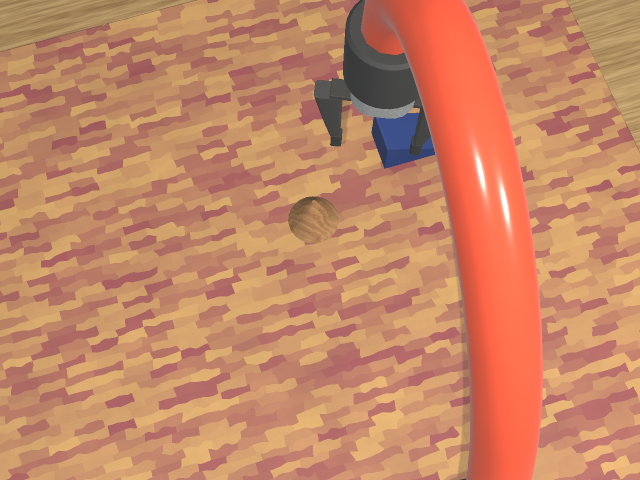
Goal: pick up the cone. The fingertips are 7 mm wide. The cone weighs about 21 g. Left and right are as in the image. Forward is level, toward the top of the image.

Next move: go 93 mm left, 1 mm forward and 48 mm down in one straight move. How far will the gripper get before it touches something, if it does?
All the way
